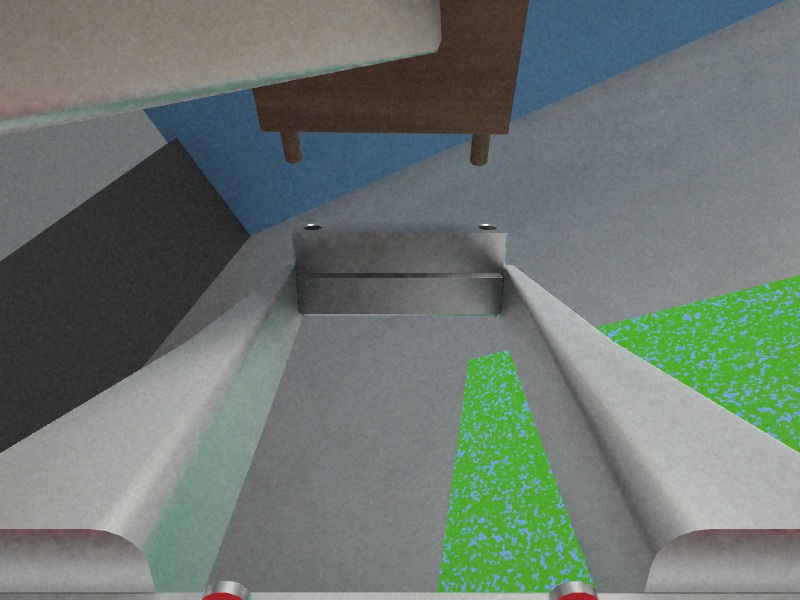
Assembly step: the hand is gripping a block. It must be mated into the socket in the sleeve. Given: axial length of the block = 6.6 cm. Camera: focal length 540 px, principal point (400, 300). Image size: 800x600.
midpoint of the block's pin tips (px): (385, 161)
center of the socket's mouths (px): (400, 227)
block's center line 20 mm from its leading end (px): (383, 81)
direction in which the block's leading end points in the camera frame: [0.00, 0.68, 0.73]
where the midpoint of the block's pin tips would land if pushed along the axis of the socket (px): (386, 227)
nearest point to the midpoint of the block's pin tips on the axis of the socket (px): (400, 161)

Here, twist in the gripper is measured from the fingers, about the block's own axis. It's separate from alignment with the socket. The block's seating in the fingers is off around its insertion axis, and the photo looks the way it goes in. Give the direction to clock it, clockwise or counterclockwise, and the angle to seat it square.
counterclockwise, 32°

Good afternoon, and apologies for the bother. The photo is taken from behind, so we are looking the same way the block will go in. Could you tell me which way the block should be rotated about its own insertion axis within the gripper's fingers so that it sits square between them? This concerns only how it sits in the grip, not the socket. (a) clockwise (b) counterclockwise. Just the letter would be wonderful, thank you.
b

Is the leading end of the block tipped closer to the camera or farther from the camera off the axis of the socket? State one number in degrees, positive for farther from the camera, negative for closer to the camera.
22

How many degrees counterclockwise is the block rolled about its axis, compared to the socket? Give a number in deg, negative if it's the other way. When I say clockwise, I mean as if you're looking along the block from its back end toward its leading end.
-2

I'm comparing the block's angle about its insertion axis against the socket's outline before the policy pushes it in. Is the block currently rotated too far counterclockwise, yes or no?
No.

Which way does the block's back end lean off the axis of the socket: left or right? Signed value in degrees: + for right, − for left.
0
